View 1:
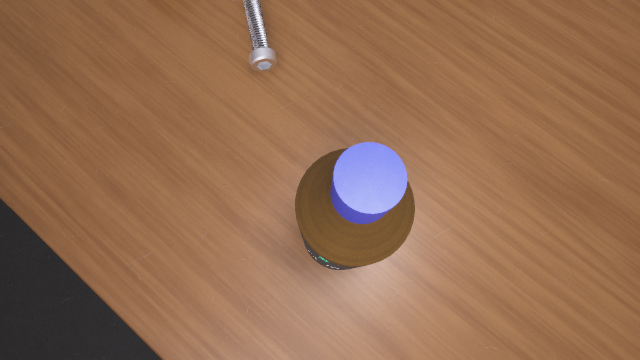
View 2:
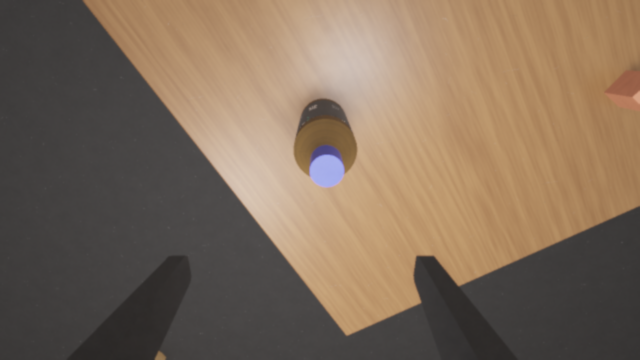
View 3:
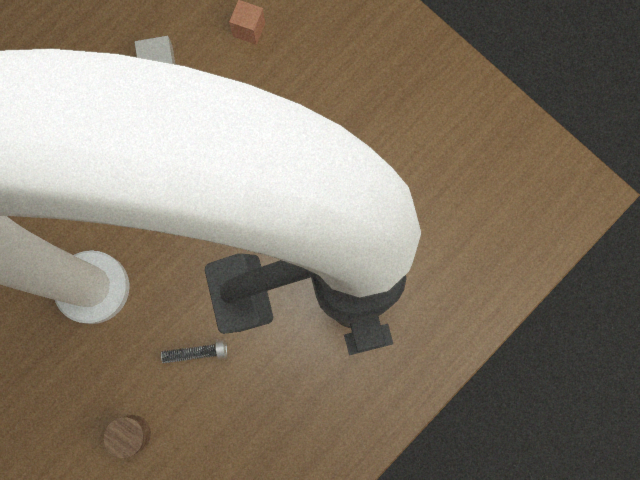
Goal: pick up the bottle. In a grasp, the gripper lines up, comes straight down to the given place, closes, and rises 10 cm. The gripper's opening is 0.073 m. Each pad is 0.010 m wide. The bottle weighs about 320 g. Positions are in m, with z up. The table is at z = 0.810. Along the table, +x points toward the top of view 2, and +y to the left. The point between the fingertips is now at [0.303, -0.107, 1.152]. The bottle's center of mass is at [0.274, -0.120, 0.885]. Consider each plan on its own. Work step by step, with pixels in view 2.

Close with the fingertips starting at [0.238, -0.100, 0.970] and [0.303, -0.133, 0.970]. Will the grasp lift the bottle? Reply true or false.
Open fingertips: [304, 198] and [342, 130]
Their height above the table: 0.160 m
Way in: clear.
The fingers overlap it by 0.024 m from their tips.
Width at the pads: 0.027 m
Once gripped, the pads press on it head-on.
Weight: about 320 g
Center of mass: [324, 136], 0.001 m horizontally from the middle of where it's gripped
The pads can hold that.
Answer: true

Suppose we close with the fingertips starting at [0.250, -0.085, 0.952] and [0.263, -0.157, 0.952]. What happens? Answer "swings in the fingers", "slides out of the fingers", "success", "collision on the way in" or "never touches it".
Open fingertips: [290, 179] and [365, 166]
Their height above the table: 0.142 m
Way in: clear.
The fingers overlap it by 0.042 m from their tips.
They meet a corner or a slope.
That's too steep for friction to hold.
Answer: slides out of the fingers
